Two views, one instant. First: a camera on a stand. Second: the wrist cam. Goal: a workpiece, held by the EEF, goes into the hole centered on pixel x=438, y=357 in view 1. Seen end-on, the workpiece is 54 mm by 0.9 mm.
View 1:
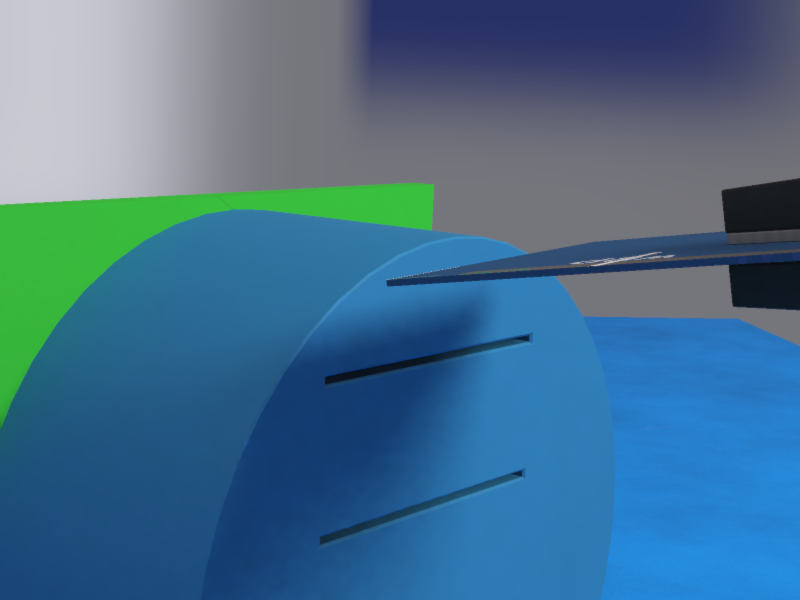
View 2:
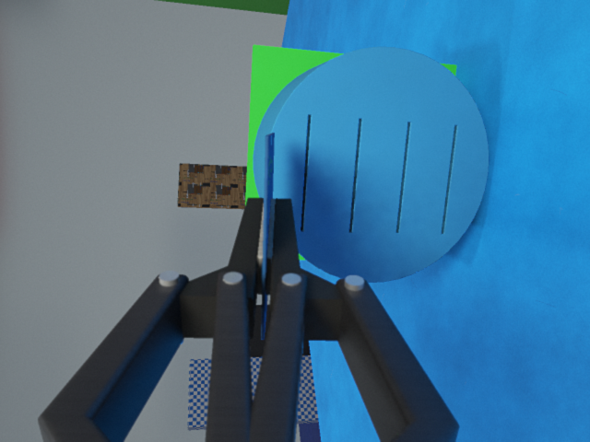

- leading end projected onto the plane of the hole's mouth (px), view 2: x=266, y=190
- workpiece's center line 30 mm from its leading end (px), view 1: x=682, y=248
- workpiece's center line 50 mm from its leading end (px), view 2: x=268, y=217
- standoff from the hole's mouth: 16.7 mm
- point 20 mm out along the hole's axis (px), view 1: x=542, y=377
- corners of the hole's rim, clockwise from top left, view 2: x=308, y=117, x=311, y=117, x=303, y=228, x=300, y=228
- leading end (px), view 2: x=271, y=196
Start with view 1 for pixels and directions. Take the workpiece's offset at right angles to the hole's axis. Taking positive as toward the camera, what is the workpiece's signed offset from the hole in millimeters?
+11.8 mm
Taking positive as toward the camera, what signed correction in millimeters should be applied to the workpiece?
-11.8 mm
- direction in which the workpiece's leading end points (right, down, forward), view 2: [-0.02, -0.19, 0.98]
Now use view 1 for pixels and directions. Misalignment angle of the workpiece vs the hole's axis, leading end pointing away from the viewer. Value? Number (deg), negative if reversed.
2
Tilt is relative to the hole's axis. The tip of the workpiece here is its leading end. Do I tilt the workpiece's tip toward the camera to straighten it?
Yes.
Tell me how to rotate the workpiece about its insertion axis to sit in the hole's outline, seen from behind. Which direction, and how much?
Clockwise, 2 degrees
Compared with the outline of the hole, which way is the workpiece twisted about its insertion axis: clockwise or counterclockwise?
It's twisted counterclockwise.
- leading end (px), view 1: x=499, y=262
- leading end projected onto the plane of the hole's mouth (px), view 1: x=410, y=250
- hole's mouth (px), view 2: x=305, y=174
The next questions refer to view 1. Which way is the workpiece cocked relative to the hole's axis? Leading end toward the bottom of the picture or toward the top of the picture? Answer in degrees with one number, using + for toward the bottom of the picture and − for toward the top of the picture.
10
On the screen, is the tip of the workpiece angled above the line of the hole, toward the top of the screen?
No
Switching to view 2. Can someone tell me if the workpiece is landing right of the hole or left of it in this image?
It's landing left of it.
